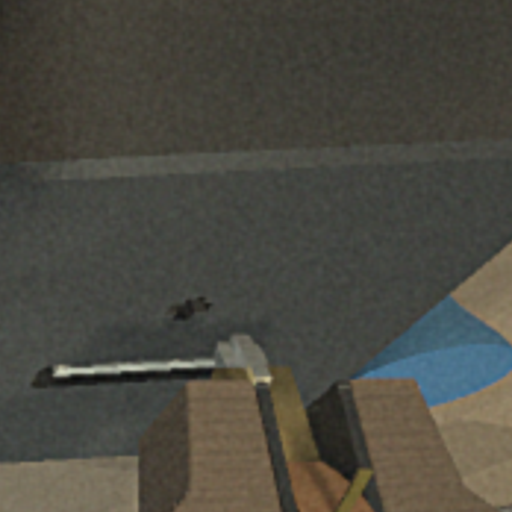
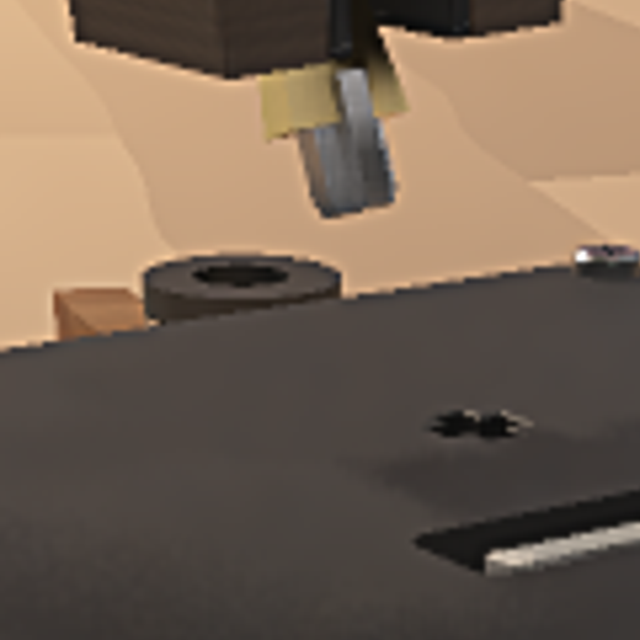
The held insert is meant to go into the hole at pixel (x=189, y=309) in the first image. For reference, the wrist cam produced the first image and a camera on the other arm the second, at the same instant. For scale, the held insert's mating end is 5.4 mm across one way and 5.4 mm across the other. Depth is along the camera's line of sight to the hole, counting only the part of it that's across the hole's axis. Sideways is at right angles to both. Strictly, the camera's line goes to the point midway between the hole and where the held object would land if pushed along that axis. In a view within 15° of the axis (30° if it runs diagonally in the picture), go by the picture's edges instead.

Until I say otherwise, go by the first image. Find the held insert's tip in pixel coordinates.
(233, 346)
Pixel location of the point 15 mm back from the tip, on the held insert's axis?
(275, 430)
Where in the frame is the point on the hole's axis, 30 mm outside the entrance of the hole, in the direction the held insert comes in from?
(242, 507)
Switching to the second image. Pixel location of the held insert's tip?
(359, 211)
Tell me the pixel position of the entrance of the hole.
(475, 424)
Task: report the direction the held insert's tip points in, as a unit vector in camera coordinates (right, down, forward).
[0.23, 0.97, -0.04]
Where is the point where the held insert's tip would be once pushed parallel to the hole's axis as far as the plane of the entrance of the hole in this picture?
(356, 389)
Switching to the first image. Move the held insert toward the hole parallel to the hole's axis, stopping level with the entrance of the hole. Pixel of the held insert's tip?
(211, 269)
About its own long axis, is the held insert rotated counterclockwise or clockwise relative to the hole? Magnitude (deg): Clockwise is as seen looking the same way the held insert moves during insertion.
1° counterclockwise
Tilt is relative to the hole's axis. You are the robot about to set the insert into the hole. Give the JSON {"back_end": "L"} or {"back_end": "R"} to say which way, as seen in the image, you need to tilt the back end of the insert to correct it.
{"back_end": "L"}
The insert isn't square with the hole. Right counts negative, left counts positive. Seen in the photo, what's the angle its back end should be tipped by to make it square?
7°
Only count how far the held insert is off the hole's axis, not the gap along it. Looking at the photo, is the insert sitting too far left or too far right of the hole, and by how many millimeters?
Too far right, 4.0 mm
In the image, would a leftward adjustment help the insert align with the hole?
Yes
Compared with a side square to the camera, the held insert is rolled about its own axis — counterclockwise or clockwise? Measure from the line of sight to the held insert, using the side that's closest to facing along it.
Clockwise
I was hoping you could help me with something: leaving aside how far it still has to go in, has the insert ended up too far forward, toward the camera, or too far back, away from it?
forward
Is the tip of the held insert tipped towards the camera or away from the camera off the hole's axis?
Away
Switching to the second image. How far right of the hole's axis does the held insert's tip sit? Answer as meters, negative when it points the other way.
-0.0075
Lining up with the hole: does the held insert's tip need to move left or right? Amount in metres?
0.0075 m right
